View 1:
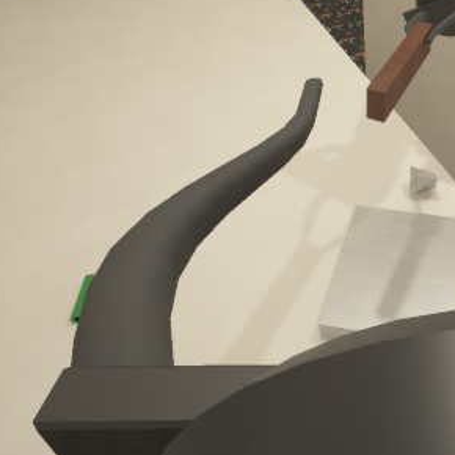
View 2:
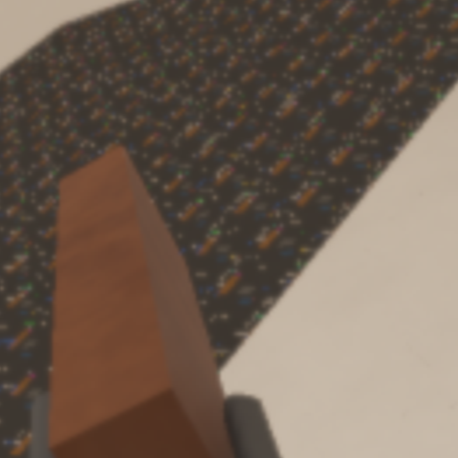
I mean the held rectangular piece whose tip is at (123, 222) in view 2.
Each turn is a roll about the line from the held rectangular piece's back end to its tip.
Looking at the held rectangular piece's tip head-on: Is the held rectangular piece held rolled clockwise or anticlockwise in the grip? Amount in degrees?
Clockwise, 30.6°

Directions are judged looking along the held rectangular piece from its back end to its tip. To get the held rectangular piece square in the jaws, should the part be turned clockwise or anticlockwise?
Clockwise

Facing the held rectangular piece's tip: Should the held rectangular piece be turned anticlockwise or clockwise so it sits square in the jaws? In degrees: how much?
Anticlockwise, 30.6°

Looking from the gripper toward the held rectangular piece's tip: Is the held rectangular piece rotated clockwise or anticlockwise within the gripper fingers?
Anticlockwise
